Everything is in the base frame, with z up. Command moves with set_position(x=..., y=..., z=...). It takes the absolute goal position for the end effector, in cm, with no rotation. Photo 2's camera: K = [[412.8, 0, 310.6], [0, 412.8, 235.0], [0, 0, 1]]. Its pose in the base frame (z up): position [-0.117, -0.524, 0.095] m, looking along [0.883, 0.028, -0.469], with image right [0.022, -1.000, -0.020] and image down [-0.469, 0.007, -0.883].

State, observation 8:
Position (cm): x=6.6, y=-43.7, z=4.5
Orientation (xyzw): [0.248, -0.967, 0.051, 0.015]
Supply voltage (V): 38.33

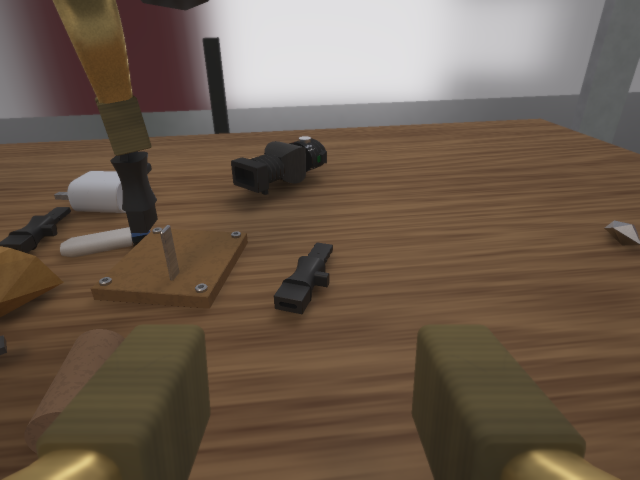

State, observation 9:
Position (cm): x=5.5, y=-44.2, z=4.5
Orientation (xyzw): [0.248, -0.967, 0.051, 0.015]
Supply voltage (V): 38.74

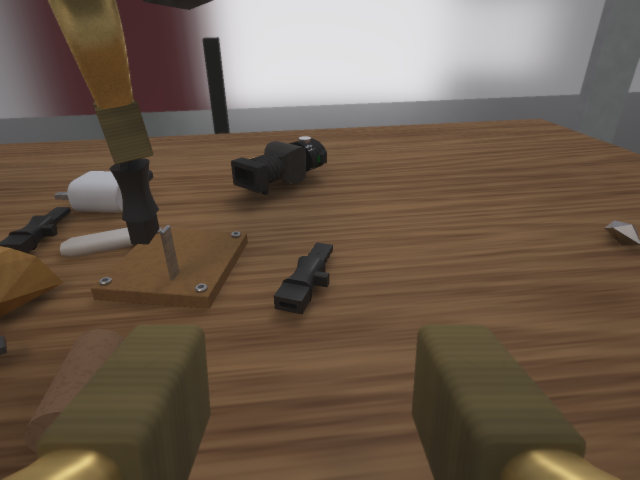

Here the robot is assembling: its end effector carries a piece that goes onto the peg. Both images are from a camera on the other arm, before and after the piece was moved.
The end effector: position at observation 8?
x=6.6, y=-43.7, z=4.5
